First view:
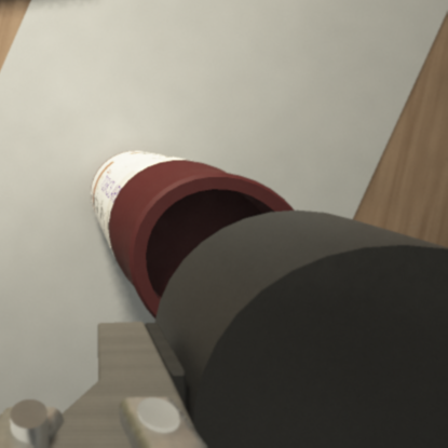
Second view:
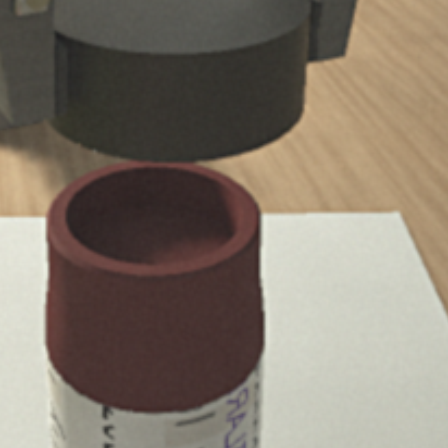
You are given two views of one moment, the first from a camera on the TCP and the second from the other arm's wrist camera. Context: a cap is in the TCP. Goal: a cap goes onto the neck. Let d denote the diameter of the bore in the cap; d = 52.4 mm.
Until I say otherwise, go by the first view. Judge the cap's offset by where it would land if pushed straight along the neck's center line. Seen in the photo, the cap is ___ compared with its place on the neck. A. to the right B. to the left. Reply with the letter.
A

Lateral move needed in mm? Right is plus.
-1.5 mm

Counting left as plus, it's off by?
-1.5 mm

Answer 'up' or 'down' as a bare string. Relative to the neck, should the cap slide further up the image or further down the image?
up

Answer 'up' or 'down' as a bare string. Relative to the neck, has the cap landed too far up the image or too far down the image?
down

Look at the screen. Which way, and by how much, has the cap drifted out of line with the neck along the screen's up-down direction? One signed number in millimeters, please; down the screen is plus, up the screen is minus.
+7.1 mm
